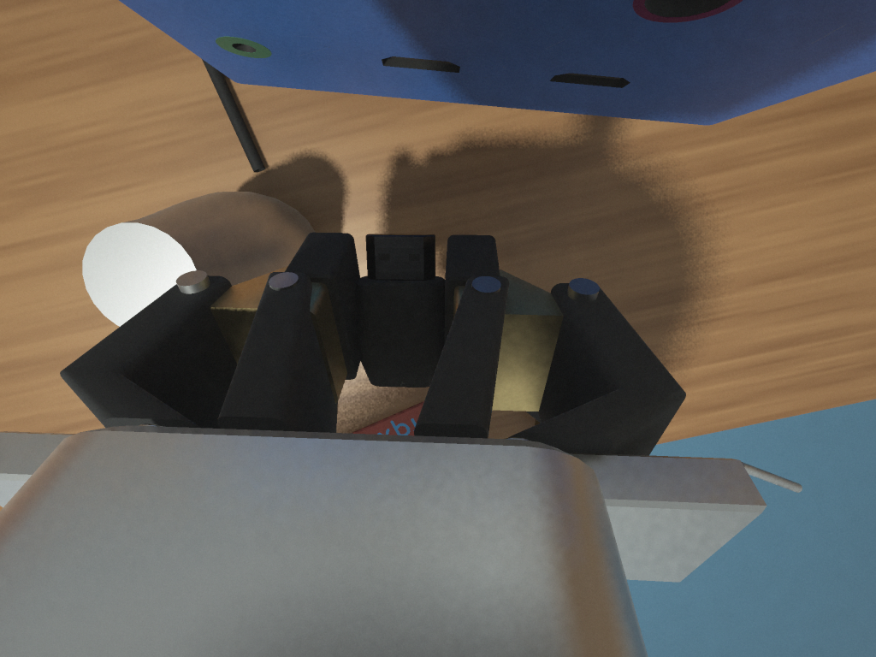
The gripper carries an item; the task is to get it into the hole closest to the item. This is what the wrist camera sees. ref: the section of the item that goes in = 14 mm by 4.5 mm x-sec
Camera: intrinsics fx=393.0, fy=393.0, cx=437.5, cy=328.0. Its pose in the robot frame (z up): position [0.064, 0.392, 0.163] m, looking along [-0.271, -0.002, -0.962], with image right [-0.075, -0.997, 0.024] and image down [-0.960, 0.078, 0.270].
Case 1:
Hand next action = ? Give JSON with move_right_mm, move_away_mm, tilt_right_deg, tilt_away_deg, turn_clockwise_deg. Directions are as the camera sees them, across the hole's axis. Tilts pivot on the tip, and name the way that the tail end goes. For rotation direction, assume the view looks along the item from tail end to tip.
{"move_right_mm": 2.3, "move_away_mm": 2.0, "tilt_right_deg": -4, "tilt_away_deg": -1, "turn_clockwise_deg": 4}

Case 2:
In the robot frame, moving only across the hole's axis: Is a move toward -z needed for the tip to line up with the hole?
Yes

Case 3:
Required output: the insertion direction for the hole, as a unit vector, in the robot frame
[0.99, -0.15, 0.00]

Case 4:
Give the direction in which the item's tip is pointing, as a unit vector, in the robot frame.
[1.00, -0.08, 0.02]

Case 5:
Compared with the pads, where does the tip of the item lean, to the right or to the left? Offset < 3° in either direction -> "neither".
neither

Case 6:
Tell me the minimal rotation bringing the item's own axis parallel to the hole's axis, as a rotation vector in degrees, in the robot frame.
[0, 1, -4]

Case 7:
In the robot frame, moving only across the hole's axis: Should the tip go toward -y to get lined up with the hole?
Yes

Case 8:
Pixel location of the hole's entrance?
[421, 64]

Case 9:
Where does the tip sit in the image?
[400, 234]

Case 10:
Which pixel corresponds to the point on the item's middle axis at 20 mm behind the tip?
[402, 329]

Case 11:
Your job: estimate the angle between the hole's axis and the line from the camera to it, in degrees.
72

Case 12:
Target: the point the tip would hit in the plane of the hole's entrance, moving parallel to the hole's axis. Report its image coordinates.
[408, 58]

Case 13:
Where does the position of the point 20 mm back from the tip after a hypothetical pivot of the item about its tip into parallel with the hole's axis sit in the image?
[395, 329]
